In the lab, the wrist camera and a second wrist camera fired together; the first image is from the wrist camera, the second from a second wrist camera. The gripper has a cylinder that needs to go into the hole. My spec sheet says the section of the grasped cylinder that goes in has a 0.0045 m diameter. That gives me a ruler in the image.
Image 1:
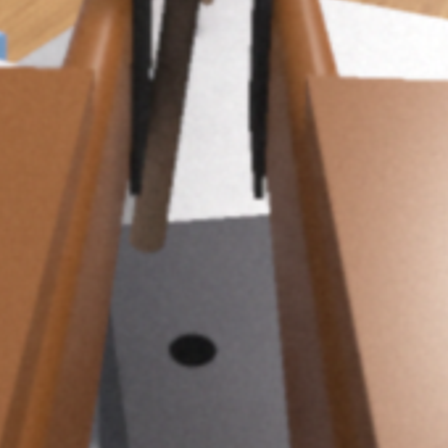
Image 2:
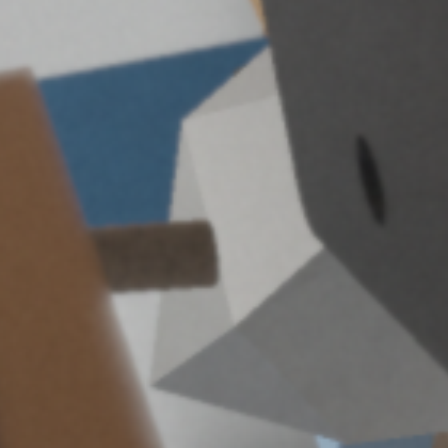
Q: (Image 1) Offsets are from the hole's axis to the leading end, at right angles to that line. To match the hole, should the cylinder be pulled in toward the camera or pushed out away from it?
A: Pulled in

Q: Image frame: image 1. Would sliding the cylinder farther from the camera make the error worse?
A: Yes

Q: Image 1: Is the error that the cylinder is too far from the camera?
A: Yes

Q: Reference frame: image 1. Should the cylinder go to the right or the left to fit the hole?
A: It should go to the right.

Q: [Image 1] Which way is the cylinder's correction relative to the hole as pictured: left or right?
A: Right

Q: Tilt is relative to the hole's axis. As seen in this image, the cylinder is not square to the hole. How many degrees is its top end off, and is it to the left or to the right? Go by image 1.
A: 7 degrees, to the right

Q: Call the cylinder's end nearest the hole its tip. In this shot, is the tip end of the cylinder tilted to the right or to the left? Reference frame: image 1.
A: It's tilted to the left.
